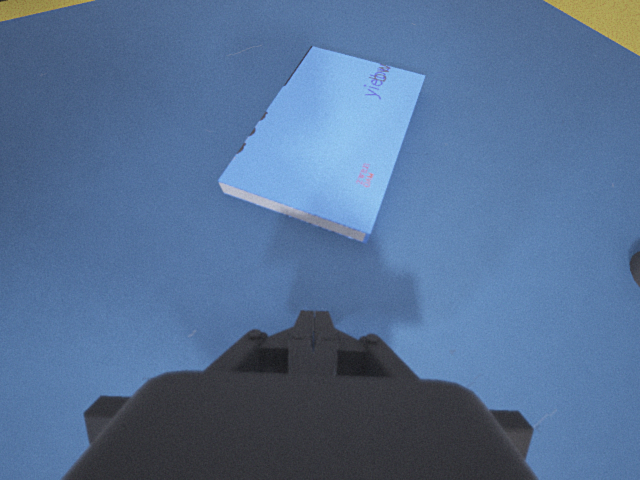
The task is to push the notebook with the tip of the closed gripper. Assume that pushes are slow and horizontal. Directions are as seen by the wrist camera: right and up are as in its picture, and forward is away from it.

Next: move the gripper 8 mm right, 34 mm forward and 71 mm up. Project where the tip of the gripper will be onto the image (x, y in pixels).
(330, 176)

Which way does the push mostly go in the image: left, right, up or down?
up

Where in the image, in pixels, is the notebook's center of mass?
(334, 128)

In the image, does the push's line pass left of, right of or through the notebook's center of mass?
Through it

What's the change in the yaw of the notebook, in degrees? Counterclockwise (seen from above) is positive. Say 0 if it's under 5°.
0

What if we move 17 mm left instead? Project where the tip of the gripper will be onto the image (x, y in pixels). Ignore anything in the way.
(275, 322)
